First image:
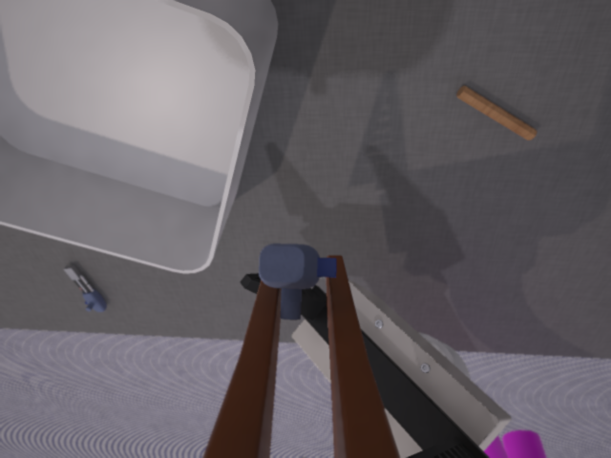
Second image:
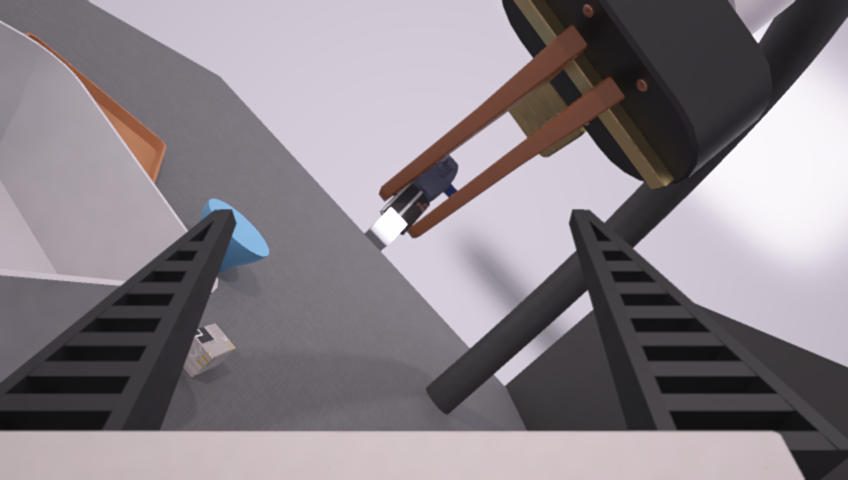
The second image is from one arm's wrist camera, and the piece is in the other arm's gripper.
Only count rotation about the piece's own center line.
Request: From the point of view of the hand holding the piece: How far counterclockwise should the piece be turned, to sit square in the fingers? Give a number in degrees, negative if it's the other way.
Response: 1
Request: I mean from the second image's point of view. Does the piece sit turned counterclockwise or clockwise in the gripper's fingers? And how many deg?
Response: 1° counterclockwise
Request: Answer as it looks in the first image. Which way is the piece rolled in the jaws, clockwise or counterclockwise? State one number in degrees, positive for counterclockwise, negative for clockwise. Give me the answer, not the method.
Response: -1
